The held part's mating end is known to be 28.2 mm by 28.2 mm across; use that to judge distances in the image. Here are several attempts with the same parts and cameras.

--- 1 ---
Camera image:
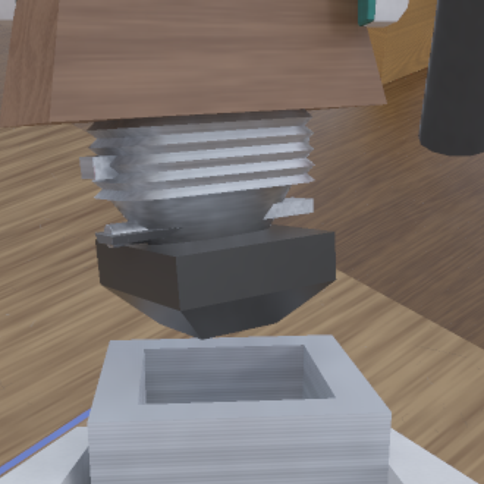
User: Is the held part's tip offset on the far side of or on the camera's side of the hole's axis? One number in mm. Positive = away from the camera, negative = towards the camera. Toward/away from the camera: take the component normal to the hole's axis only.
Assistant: -0.4

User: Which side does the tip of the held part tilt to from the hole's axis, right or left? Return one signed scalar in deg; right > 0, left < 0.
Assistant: 3

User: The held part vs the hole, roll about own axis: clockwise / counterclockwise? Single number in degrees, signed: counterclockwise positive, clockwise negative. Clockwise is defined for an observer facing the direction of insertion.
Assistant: 28

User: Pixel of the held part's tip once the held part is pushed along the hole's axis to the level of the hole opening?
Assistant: [217, 372]

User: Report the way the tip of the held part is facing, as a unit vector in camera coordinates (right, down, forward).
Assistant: [0.06, 0.96, 0.29]

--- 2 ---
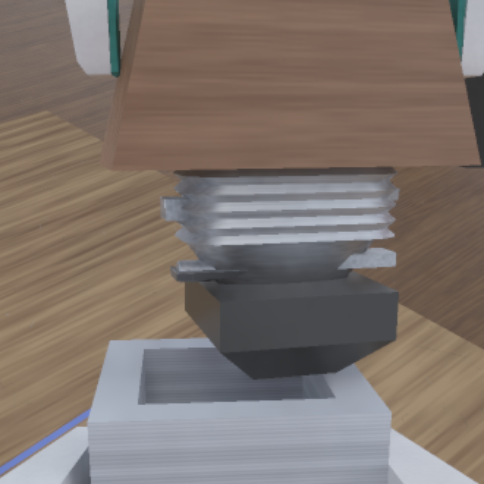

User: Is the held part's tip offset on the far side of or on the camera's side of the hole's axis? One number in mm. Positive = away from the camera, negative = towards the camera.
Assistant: 1.3

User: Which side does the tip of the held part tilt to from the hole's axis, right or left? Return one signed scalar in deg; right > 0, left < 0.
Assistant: 0

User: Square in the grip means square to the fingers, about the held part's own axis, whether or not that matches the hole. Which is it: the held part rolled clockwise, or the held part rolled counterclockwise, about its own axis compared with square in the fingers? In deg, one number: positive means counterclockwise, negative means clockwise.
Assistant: 10

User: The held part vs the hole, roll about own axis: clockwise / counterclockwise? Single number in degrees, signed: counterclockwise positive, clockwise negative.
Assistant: 10

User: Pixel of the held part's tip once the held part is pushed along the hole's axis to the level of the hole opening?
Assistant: [282, 369]

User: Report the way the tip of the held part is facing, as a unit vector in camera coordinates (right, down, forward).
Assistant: [0.00, 0.96, 0.29]

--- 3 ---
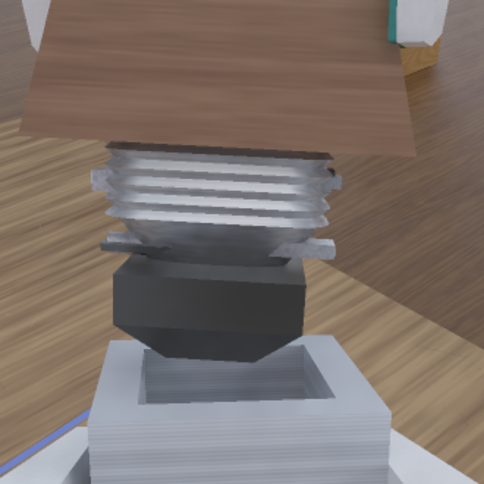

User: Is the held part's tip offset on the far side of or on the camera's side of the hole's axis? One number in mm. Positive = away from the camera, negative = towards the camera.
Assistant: -0.2

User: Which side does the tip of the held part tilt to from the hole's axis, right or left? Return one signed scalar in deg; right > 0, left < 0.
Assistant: -3

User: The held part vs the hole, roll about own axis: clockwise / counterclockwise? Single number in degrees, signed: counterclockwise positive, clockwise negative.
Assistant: -7

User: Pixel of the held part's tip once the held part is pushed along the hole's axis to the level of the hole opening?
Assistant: [213, 371]

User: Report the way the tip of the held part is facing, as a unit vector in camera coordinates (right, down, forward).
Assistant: [-0.05, 0.95, 0.31]

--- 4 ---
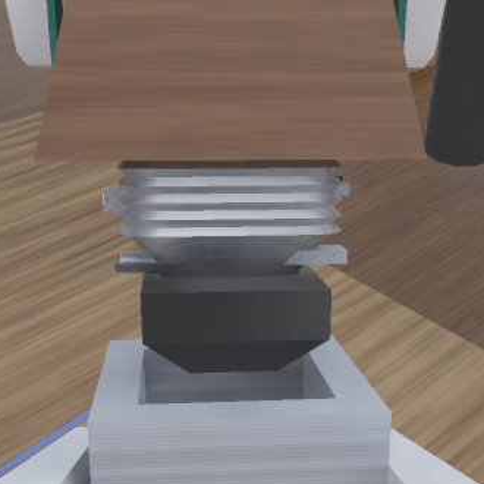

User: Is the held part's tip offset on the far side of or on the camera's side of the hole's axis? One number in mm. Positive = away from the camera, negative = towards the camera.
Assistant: 0.0

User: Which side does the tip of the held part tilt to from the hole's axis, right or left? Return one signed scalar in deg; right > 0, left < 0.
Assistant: 0

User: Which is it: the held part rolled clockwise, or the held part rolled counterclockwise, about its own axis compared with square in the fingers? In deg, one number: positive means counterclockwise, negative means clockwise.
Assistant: 0

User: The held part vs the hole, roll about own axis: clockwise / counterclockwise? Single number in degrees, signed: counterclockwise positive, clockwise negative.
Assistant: 0

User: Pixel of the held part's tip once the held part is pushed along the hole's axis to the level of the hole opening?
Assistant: [230, 371]

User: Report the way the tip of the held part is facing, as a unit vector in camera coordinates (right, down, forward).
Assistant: [0.00, 0.96, 0.29]

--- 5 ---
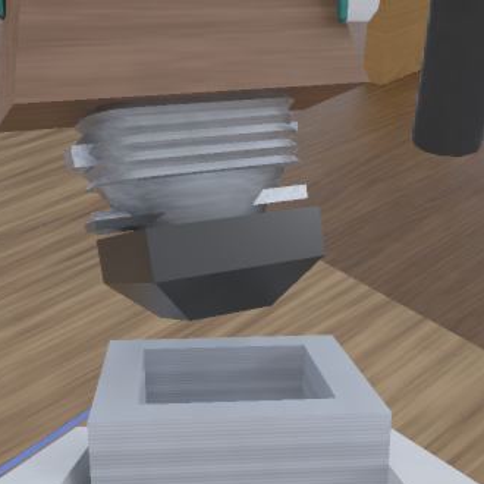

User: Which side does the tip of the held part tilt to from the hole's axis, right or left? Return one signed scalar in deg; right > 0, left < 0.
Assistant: 8

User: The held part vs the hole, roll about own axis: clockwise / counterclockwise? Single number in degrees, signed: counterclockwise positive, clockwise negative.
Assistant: 20

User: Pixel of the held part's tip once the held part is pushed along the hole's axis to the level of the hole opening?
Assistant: [215, 371]

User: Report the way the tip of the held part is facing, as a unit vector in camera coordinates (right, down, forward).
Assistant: [0.14, 0.98, 0.15]

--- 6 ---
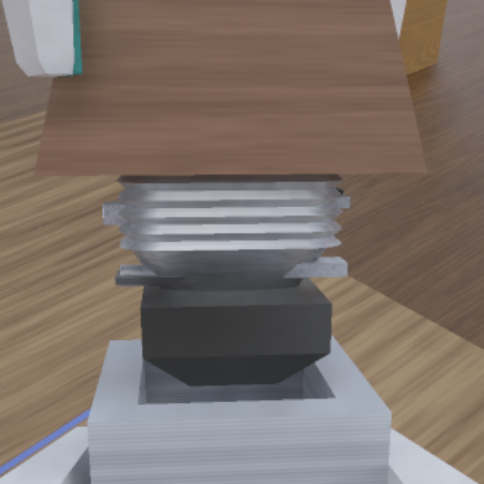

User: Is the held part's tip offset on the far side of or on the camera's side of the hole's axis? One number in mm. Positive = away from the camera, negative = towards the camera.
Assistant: -0.8

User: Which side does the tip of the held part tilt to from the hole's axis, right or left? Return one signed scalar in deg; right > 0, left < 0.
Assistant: 0

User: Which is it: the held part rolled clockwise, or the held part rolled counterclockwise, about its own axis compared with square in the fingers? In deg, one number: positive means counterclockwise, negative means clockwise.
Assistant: -28

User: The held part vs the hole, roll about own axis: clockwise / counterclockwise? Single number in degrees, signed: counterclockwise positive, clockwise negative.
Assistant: 0

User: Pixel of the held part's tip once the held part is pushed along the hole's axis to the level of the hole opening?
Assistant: [230, 372]

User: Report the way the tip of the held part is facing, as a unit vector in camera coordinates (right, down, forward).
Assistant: [0.00, 0.96, 0.29]

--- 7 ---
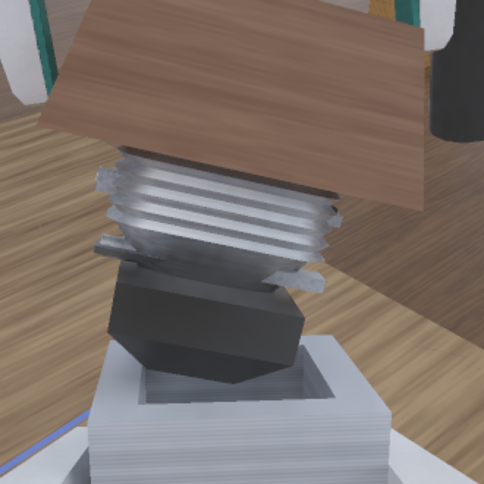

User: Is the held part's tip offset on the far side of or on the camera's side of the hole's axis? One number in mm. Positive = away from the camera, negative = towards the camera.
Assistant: -0.9

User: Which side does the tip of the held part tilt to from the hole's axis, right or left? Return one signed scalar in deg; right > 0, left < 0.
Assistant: -13

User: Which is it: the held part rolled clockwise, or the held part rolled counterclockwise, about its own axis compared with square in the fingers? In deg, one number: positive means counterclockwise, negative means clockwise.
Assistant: 1

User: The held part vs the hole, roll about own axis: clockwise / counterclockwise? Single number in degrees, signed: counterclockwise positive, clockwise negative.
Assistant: 1

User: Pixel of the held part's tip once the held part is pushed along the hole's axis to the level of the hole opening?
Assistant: [189, 373]

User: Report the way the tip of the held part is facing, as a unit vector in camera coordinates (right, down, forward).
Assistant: [-0.22, 0.93, 0.29]

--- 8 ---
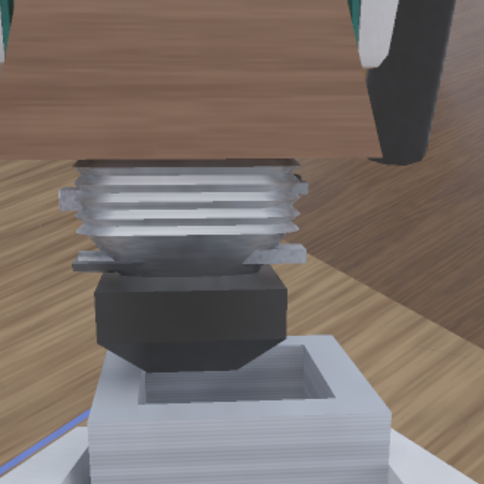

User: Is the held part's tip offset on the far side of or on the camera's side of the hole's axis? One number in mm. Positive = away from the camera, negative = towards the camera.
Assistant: -0.2

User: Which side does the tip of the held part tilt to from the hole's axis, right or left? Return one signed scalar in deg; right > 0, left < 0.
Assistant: 0

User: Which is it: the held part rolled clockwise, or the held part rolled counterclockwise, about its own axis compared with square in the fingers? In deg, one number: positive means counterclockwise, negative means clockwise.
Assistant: -5

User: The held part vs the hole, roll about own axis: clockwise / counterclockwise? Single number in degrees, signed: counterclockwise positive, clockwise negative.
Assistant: 0

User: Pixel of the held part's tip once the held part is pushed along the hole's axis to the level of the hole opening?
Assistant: [191, 372]

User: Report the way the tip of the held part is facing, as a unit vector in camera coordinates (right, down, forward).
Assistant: [0.00, 0.96, 0.29]
